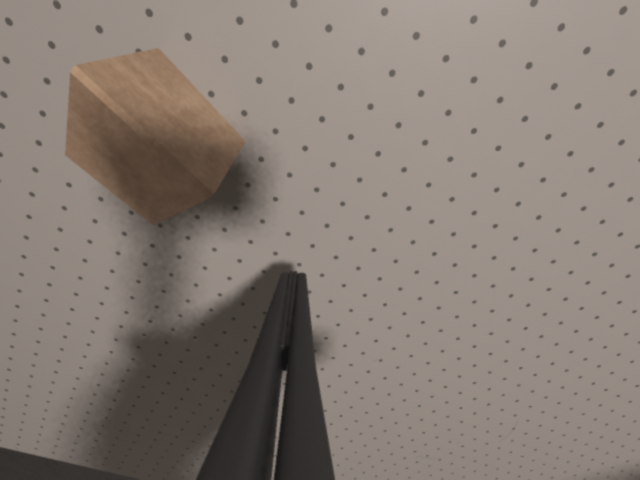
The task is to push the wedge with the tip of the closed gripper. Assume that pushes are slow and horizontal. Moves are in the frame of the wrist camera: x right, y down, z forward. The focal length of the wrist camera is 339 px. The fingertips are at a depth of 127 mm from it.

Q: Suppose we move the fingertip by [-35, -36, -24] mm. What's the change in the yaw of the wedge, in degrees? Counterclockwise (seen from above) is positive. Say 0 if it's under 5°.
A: 0

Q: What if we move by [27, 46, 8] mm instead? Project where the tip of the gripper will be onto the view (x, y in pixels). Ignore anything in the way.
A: [363, 395]

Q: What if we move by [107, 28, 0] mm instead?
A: [578, 356]

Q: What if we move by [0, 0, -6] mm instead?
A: [292, 284]
